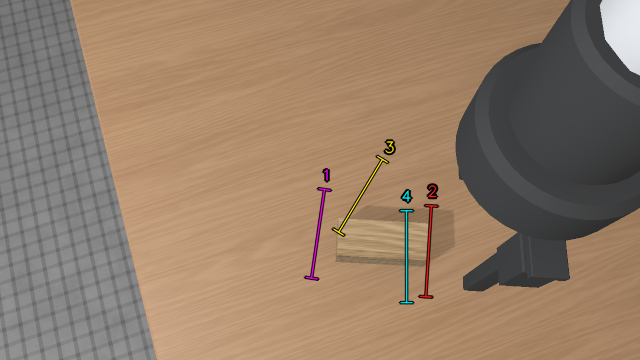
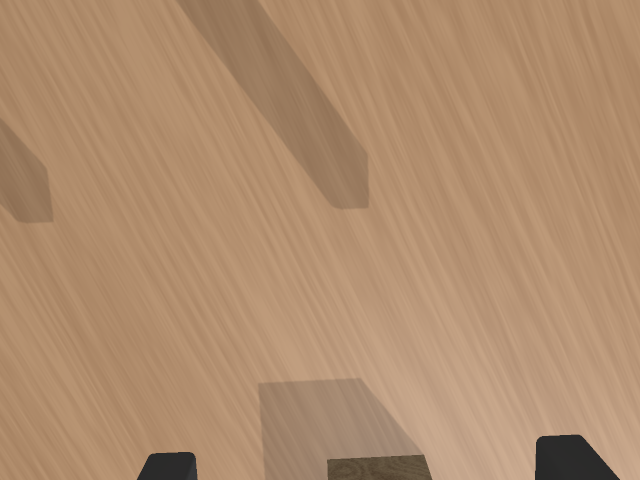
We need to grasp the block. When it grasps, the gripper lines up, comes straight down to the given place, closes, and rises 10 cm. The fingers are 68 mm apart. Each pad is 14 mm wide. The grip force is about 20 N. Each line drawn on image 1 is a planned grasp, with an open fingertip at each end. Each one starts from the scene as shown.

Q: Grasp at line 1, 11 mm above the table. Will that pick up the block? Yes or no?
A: No

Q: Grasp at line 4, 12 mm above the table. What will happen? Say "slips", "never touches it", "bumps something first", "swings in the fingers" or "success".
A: success

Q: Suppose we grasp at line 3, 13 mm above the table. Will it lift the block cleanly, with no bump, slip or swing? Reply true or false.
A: false
